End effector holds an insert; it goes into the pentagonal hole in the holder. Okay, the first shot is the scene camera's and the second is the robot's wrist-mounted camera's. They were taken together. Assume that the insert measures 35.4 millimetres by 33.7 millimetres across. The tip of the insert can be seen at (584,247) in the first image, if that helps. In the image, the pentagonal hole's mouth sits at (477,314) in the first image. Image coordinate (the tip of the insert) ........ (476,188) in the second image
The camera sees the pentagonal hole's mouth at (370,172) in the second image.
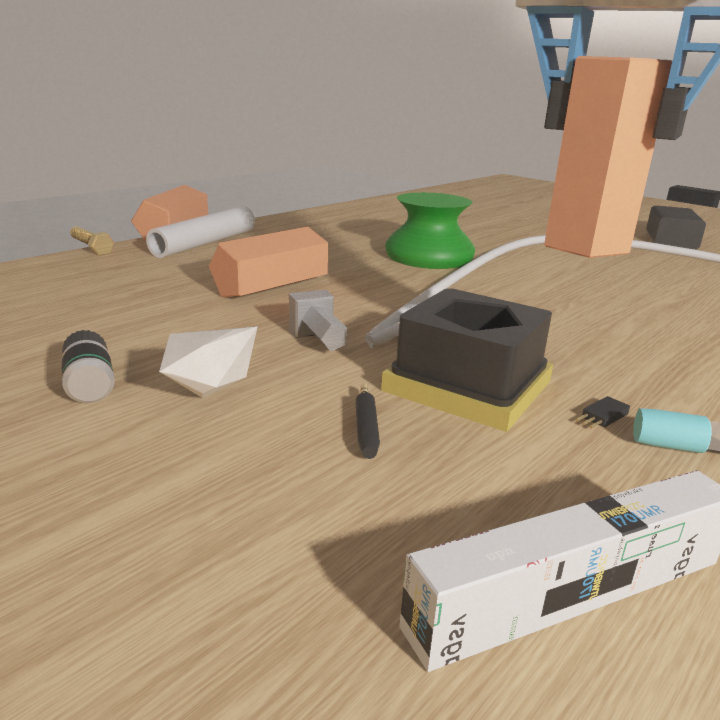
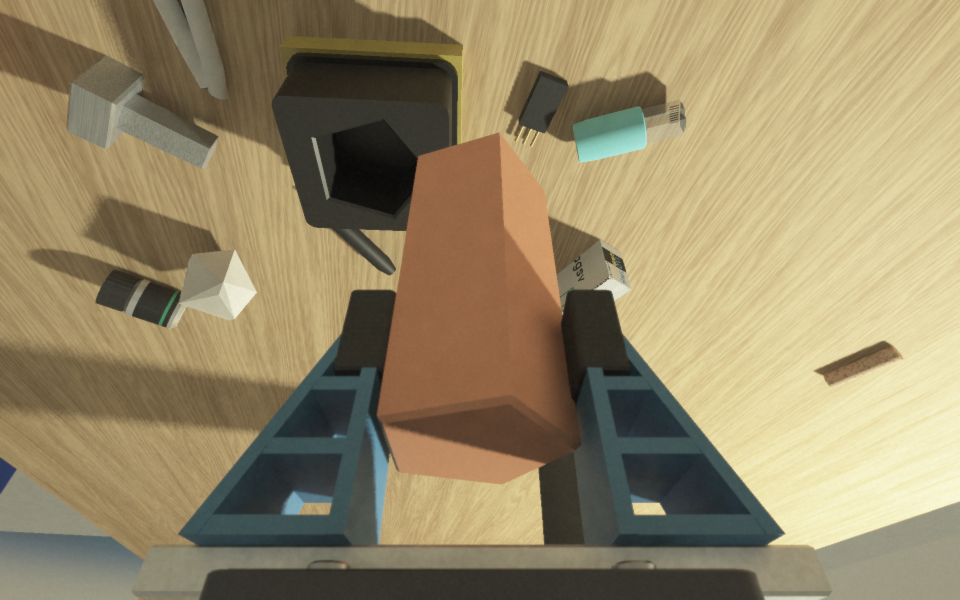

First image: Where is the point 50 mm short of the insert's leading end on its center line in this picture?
(608,125)

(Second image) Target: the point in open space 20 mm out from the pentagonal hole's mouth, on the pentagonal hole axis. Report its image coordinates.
(360,208)

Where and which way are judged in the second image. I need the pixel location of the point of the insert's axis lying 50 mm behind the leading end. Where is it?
(475,335)

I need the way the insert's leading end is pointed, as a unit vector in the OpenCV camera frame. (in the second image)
[0.00, -0.75, 0.66]

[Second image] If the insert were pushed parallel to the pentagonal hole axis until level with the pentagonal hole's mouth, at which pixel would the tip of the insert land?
(477,125)

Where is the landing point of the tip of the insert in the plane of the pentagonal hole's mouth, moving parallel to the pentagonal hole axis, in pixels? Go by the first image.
(569,320)

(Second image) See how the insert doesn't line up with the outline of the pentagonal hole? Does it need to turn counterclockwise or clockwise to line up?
clockwise

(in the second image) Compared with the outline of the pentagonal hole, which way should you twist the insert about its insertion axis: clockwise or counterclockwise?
Twist it clockwise.

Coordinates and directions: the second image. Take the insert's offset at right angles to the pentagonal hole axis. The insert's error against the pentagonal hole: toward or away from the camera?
Toward

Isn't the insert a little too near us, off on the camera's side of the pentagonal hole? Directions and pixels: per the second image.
Yes

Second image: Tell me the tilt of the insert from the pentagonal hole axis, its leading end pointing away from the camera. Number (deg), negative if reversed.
0

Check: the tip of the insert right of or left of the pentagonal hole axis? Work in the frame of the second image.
right

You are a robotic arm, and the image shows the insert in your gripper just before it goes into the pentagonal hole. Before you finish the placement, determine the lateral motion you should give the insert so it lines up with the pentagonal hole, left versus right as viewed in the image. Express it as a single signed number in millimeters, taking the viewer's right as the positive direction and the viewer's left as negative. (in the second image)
-33.1 mm
